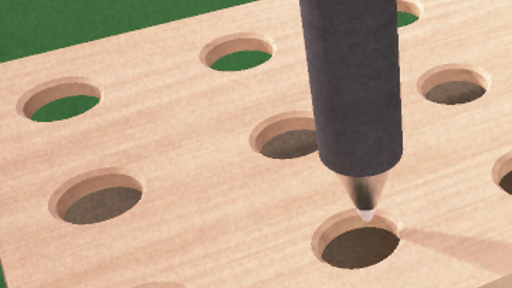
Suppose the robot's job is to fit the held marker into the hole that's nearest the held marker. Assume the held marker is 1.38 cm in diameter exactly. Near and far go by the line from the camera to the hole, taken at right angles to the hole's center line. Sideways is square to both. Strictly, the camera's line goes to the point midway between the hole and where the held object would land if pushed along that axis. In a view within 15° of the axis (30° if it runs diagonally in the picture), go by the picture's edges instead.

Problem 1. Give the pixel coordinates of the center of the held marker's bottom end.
(367,219)
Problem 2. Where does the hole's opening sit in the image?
(358,237)
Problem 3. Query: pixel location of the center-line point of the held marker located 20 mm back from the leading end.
(360,136)
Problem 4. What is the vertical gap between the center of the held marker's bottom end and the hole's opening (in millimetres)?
1.2
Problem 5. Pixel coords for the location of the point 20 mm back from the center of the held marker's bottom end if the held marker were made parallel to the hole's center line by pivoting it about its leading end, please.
(346,132)
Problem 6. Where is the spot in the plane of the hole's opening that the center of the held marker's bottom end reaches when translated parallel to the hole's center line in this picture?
(368,224)
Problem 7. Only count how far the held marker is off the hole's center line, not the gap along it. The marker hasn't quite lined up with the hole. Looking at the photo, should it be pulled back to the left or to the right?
It should be pulled back to the left.
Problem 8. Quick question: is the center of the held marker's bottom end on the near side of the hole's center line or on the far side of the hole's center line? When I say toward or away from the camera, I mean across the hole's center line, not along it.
far side
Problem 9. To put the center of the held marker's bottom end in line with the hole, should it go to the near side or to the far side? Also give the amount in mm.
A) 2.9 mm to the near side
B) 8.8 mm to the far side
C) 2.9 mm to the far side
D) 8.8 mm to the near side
A
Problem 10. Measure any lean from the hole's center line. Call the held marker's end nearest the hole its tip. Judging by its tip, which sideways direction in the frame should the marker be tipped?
Right
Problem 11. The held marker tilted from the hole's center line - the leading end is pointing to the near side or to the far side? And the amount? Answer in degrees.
4.0° to the far side
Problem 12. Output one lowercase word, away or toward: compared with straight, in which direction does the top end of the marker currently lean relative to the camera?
toward
